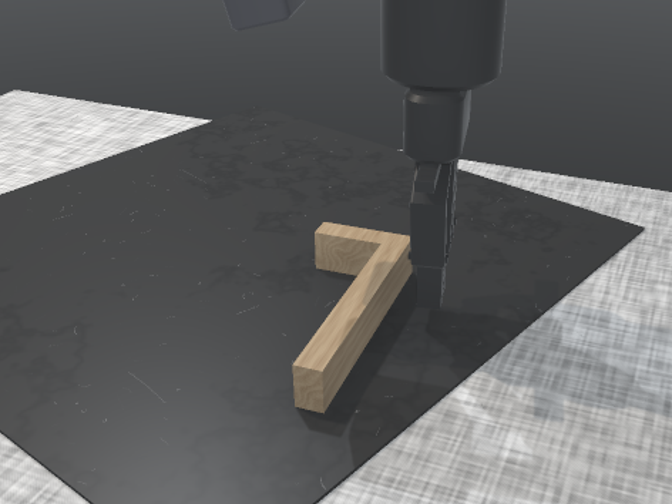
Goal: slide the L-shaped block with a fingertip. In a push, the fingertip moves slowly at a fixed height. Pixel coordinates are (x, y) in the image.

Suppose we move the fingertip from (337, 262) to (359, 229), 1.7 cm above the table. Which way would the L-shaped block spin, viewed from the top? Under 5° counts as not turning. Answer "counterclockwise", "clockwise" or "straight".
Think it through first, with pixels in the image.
In the image, it goes mostly up.
The center of mass is at (358, 296). Projected to the push's height, it's at (358, 289).
The push's line passes left of the center of mass.
Pushing up, left of the center of mass, turns it clockwise.
Answer: clockwise
